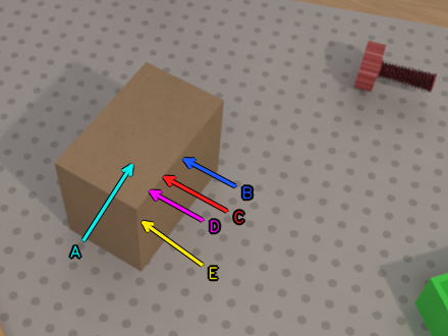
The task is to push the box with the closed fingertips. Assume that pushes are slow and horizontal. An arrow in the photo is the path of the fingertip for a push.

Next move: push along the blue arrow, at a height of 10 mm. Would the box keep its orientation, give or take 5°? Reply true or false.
false

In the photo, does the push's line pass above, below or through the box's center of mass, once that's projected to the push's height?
Above it

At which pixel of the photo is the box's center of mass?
(143, 167)
